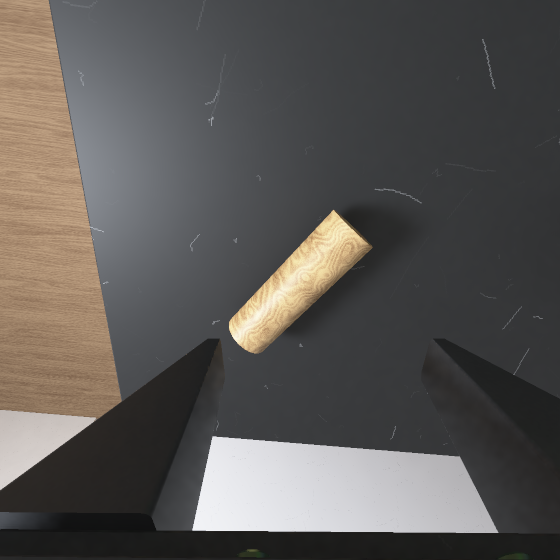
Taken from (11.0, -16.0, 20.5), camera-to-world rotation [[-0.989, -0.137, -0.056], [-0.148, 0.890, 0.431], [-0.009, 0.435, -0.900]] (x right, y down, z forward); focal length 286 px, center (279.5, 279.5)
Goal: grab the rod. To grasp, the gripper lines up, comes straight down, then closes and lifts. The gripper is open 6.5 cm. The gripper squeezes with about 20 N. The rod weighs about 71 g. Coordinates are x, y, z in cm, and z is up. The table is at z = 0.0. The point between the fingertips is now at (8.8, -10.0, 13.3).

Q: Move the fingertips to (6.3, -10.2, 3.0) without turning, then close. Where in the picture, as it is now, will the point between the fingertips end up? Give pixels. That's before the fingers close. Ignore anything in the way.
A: (340, 251)

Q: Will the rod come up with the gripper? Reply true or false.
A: false

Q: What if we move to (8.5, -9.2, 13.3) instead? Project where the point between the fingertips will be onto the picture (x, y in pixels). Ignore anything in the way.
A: (325, 377)

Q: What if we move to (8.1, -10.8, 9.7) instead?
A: (330, 287)
